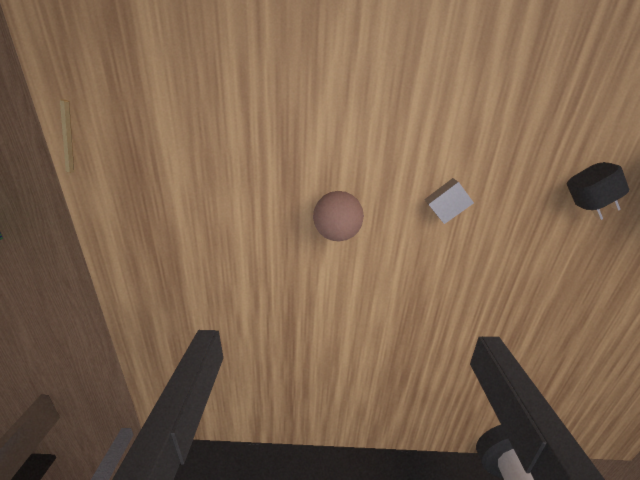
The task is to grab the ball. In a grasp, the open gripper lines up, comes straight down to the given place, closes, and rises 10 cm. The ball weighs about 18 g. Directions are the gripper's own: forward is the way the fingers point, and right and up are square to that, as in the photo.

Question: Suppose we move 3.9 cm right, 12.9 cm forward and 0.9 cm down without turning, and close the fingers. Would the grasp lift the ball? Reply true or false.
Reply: false

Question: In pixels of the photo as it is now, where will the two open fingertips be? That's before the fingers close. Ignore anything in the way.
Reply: (326, 226) and (450, 229)

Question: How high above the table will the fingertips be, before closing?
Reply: 2.8 cm

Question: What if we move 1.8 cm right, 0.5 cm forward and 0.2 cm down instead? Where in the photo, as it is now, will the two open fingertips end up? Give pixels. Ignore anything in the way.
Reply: (271, 340) and (513, 345)

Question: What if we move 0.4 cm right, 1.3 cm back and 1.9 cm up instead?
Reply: (213, 332) and (520, 339)

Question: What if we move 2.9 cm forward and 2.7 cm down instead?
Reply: (246, 341) and (435, 345)

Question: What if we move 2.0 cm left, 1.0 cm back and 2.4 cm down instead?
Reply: (169, 410) and (417, 417)
